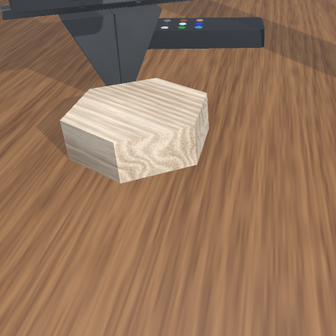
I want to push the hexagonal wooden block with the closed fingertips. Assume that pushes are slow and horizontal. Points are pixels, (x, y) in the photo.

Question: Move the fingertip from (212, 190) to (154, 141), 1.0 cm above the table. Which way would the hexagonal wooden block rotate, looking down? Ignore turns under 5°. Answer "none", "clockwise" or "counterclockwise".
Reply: none
